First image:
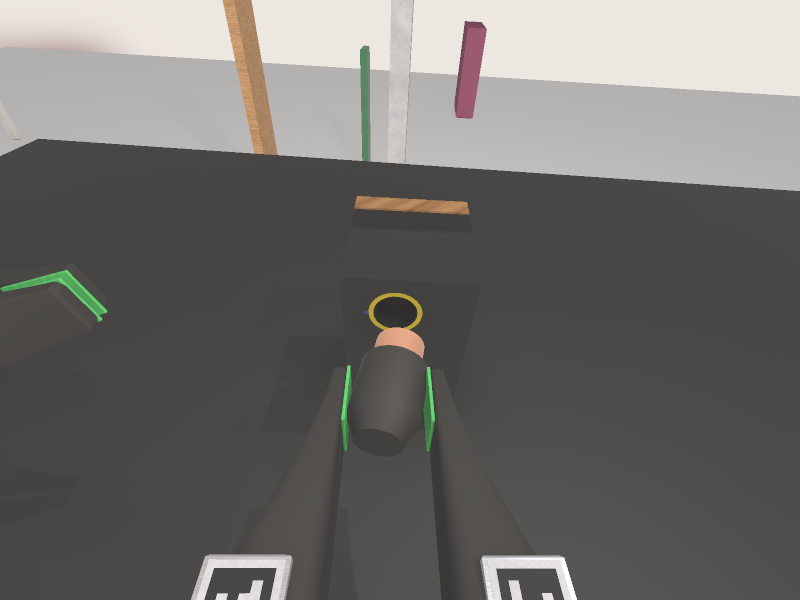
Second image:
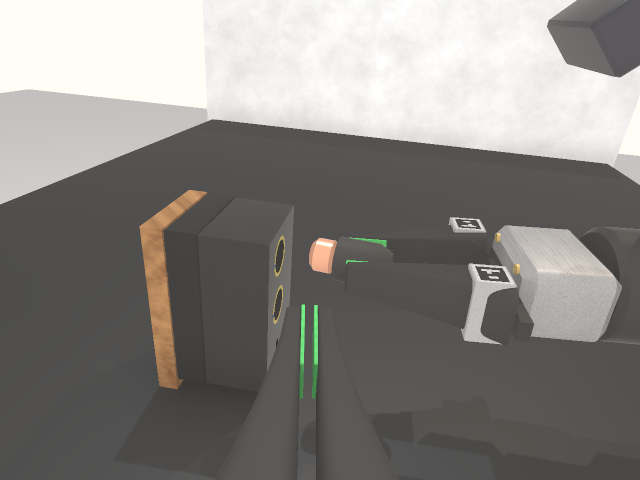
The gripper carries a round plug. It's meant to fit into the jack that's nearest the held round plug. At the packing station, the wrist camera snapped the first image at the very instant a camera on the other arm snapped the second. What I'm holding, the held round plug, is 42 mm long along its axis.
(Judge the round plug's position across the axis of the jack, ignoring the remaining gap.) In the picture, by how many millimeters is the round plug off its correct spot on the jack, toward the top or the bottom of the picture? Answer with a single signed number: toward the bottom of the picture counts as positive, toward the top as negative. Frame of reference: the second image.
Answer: -4.0 mm
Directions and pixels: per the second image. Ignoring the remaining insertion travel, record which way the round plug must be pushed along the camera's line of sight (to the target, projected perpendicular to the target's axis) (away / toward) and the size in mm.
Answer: Toward, 1.1 mm
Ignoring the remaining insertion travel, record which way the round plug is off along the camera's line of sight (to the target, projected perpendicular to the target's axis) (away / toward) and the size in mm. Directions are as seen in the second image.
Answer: Away, 1.1 mm
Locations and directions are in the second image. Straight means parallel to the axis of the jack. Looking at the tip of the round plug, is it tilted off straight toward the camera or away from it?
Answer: Away
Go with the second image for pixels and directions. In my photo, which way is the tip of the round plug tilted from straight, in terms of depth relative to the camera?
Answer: Away from the camera
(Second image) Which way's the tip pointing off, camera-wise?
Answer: Away from the camera.
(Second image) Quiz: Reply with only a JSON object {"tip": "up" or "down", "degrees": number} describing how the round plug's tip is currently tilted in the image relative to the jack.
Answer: {"tip": "up", "degrees": 3.4}
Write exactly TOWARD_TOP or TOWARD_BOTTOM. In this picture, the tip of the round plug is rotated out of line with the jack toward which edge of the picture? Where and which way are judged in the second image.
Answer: TOWARD_TOP
